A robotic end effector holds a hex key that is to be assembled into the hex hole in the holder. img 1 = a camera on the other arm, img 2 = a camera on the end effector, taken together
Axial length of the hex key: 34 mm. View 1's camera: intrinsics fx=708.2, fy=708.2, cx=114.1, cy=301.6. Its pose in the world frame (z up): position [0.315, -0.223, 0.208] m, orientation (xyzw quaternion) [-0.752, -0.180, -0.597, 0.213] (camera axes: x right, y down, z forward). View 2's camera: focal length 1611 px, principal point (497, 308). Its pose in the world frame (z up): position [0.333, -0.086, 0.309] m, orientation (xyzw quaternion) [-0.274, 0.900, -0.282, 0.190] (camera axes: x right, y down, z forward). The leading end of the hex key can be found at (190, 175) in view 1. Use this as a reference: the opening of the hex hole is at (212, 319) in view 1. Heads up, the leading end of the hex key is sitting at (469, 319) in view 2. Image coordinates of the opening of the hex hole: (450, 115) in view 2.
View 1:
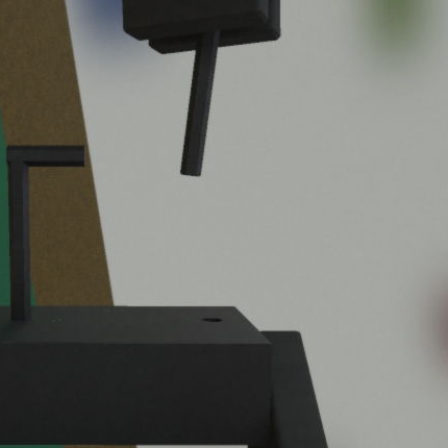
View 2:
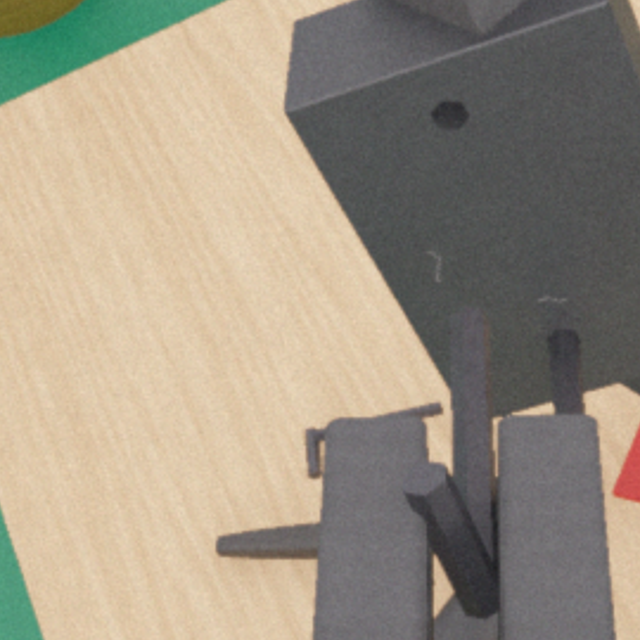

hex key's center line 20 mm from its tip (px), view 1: (206, 51)
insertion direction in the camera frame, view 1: [0.00, 0.99, 0.16]
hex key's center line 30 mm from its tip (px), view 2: (476, 565)
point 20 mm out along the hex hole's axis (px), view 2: (450, 250)
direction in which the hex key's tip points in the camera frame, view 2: [-0.03, -0.59, 0.80]
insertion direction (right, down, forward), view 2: [-0.03, -0.69, 0.73]
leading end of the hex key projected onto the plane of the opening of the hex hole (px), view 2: (466, 147)
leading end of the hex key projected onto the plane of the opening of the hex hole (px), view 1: (187, 319)

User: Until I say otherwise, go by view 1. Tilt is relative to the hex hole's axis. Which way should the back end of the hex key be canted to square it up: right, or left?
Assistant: It should be canted left.

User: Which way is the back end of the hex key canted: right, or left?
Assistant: It's canted right.

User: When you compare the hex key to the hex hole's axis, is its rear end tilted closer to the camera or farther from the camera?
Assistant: closer

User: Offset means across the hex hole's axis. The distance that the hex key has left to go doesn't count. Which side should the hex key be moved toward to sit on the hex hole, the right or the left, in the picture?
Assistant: right

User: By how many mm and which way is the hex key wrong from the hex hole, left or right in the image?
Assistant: 4 mm left

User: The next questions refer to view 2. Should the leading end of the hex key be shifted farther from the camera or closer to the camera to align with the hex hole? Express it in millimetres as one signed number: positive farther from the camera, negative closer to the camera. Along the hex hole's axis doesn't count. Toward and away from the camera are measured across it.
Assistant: -4

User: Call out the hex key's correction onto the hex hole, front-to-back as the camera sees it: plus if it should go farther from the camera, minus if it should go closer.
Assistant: -4 mm

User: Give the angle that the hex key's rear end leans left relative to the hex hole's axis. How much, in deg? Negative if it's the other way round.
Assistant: 0

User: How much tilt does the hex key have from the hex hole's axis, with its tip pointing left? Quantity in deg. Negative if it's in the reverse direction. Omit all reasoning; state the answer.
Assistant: 0
